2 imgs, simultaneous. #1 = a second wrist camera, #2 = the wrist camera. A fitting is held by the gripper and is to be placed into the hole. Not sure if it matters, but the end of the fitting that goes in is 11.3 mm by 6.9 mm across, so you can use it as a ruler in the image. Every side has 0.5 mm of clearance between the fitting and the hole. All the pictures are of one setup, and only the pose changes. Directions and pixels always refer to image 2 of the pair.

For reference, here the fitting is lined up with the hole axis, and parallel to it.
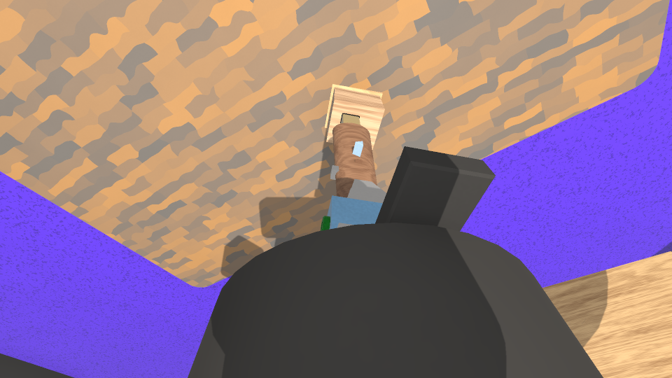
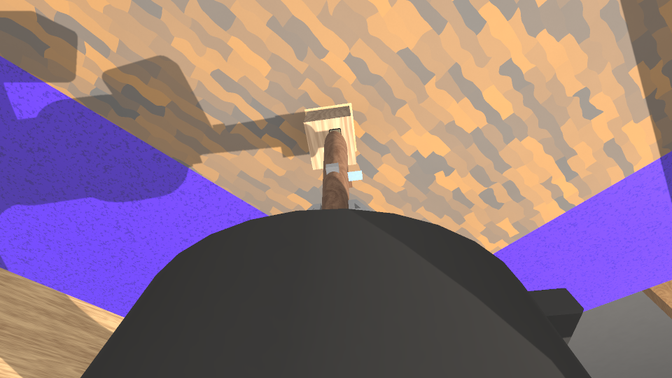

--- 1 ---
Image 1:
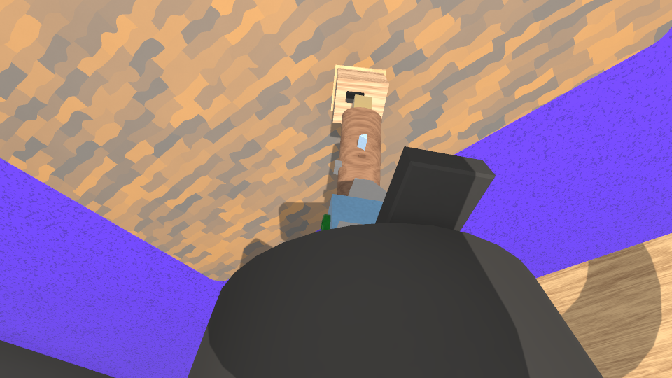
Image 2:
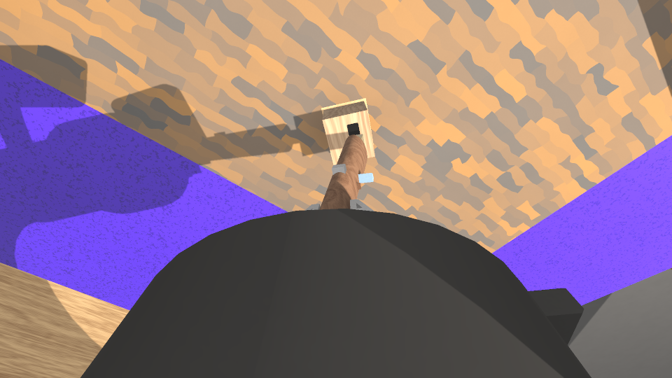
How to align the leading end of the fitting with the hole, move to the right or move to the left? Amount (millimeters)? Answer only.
Left, 2 mm
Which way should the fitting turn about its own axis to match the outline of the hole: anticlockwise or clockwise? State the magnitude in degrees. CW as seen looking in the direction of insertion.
Anticlockwise, 0.8°
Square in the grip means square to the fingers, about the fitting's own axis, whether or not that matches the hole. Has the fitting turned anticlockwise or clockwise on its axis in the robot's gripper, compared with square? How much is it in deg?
Anticlockwise, 3.4°
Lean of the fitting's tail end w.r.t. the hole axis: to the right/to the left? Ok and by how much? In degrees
Left, 9.4°
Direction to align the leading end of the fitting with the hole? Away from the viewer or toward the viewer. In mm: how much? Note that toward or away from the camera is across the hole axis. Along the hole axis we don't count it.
Toward, 4 mm
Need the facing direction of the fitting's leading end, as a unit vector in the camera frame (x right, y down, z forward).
[0.18, -0.46, 0.87]

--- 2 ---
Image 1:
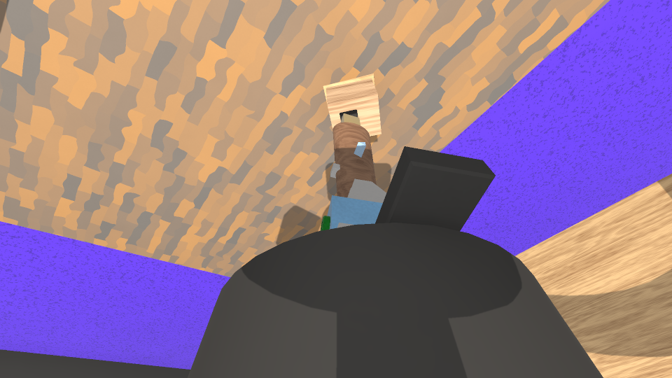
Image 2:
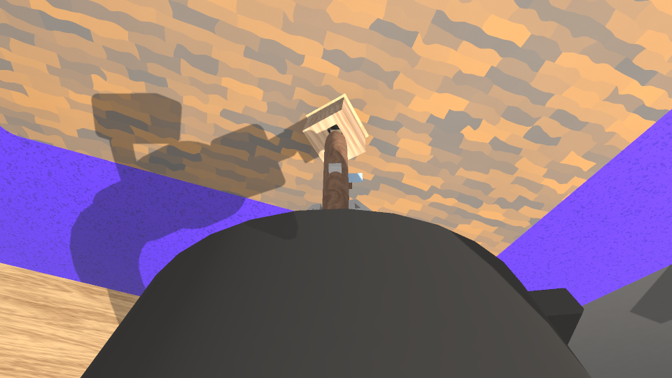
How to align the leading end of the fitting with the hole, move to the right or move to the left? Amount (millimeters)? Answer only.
0 mm
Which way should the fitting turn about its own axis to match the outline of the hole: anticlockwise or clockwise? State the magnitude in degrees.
Anticlockwise, 28.1°
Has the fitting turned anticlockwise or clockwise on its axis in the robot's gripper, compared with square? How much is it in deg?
Clockwise, 6.2°
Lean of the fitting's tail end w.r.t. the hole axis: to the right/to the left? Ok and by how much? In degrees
Right, 3.7°
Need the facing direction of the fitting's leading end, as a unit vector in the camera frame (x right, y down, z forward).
[0.00, -0.50, 0.87]
